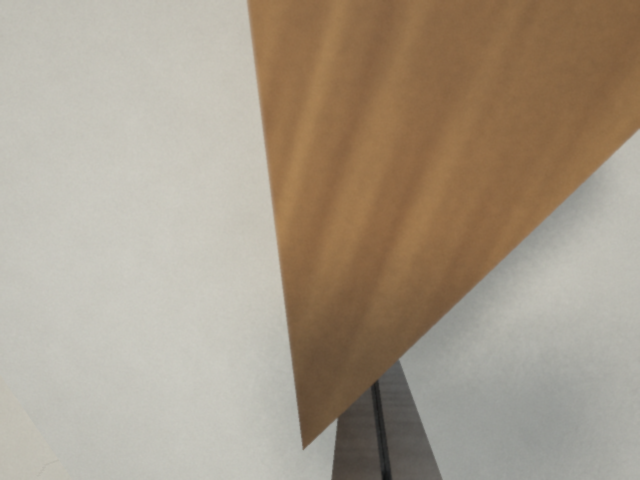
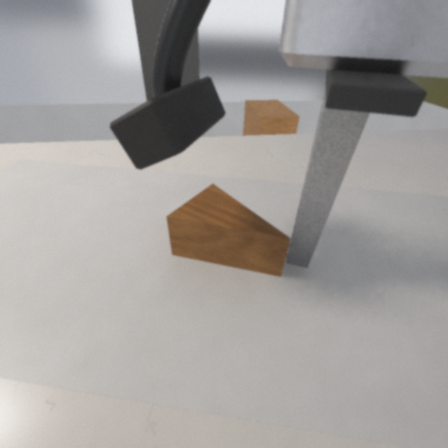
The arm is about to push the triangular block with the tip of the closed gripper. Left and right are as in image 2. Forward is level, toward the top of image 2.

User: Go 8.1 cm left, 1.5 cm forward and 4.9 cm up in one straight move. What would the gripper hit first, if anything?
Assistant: The triangular block
